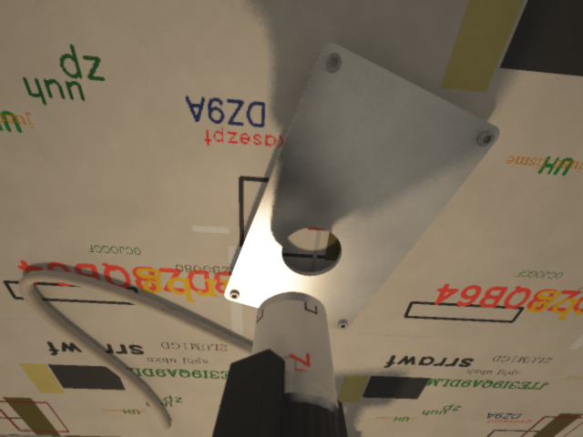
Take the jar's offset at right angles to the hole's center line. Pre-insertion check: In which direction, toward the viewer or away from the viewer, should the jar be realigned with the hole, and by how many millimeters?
Toward the viewer, 9.4 mm
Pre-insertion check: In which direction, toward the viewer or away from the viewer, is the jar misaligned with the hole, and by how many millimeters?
Away from the viewer, 9.4 mm
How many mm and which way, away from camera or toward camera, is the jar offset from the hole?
9.4 mm away from the camera.
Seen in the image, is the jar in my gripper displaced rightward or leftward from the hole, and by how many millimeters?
Leftward, 11.3 mm
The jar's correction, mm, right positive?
11.3 mm
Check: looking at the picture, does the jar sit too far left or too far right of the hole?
Too far left
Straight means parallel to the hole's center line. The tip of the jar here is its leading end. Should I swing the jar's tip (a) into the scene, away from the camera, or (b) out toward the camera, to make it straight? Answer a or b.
a
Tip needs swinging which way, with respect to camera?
Away from the camera.
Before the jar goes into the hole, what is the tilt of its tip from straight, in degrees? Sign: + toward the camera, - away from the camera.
+4°
